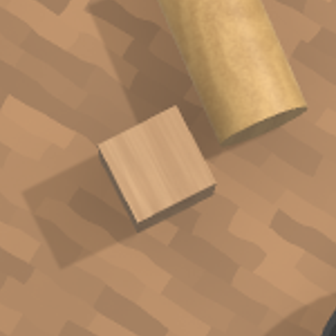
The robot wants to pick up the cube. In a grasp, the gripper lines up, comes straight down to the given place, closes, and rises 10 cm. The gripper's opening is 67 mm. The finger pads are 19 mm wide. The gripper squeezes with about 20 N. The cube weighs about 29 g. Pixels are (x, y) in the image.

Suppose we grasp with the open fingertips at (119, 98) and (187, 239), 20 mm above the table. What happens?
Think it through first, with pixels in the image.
Way in: clear.
The fingers overlap it by 17 mm from their tips.
Width at the pads: 36 mm
Once gripped, the pads press on it head-on.
Weight: about 29 g
Center of mass: (156, 170), 1 mm horizontally from the middle of where it's gripped
The pads can hold that.
Answer: It's held firmly, and lifts cleanly.
